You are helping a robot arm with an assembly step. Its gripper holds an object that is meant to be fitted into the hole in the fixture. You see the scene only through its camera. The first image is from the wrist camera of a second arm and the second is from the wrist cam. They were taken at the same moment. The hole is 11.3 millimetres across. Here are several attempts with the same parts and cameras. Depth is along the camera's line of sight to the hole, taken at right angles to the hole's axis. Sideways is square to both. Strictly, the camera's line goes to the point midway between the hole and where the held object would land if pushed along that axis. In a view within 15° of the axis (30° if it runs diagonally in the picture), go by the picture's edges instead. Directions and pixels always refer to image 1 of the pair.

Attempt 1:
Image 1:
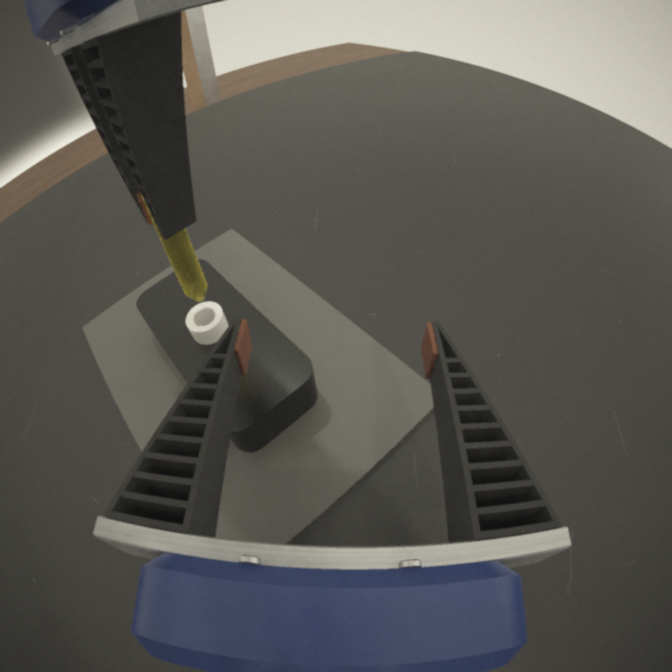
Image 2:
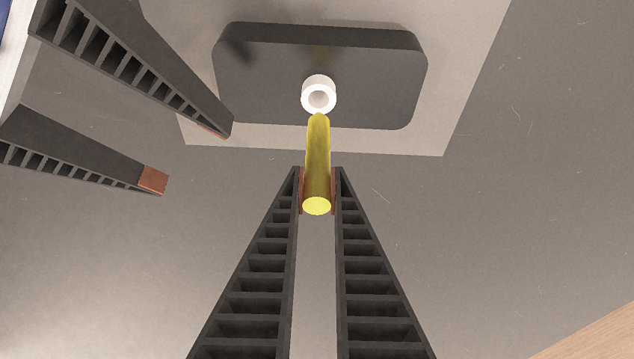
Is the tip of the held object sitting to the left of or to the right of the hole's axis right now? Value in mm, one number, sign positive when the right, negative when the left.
+2.2
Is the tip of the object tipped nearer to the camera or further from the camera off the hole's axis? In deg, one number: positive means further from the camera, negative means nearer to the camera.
0

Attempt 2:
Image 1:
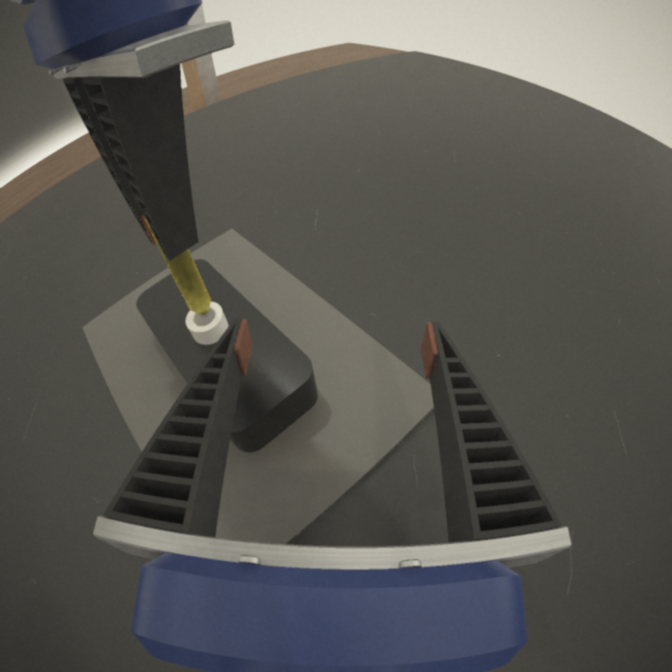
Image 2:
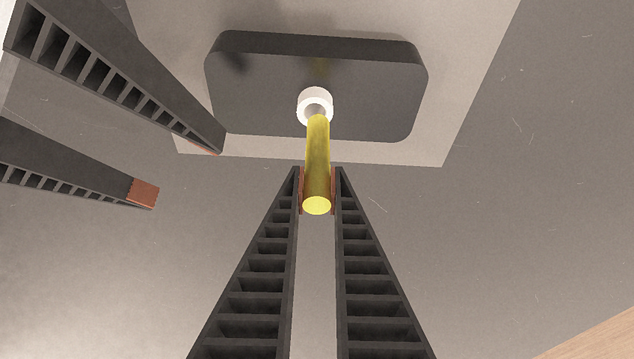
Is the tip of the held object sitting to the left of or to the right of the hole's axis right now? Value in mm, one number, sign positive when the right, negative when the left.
+1.1

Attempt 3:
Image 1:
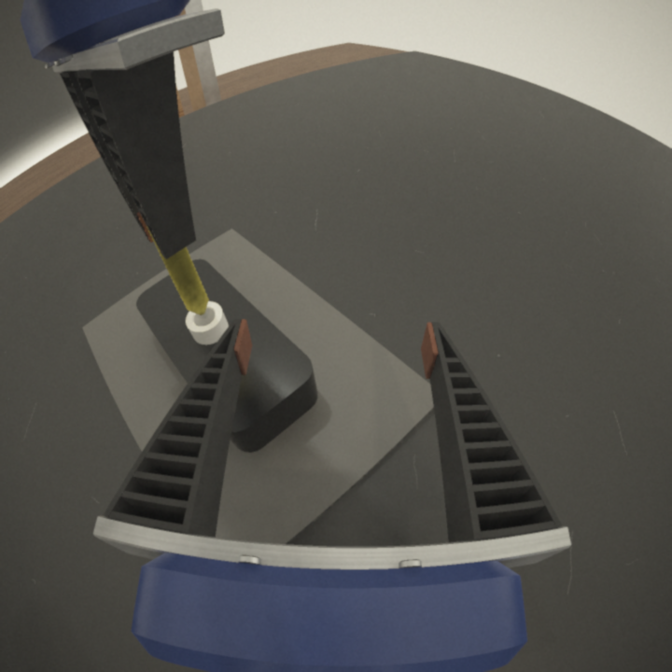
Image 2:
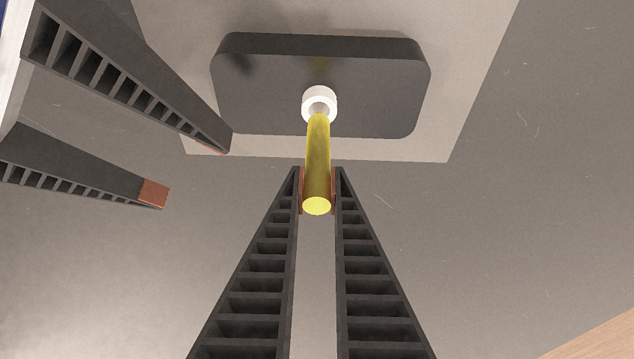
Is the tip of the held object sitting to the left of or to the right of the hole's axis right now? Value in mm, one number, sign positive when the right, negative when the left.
0.0
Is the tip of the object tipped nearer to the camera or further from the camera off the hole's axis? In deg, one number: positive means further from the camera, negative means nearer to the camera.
0

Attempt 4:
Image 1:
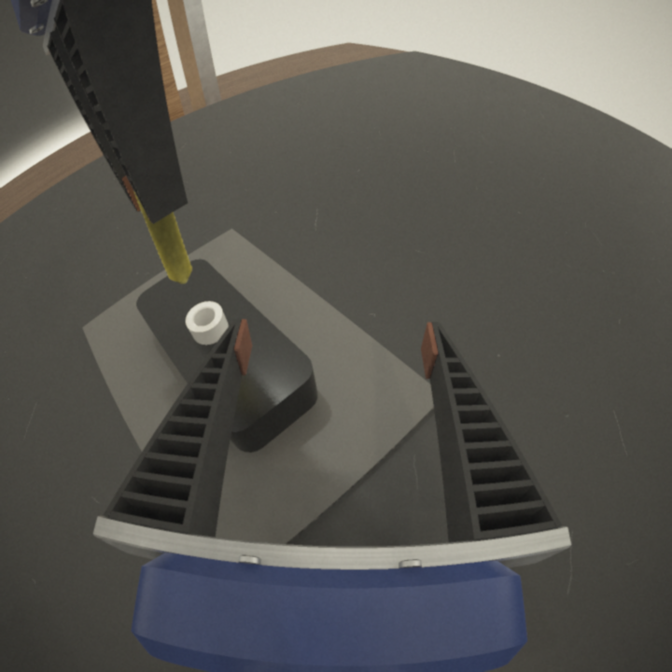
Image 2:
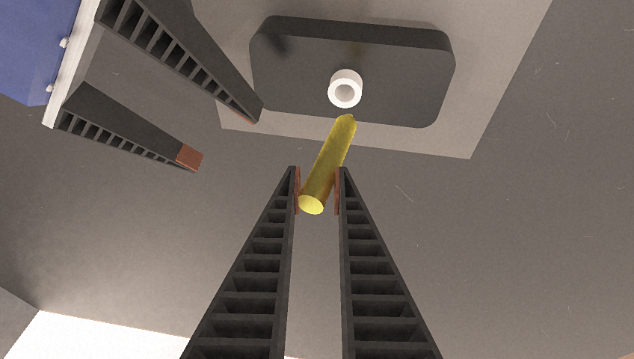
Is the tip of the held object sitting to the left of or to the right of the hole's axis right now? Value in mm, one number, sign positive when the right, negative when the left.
-1.3
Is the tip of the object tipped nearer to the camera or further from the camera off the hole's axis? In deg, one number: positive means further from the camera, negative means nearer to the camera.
+9
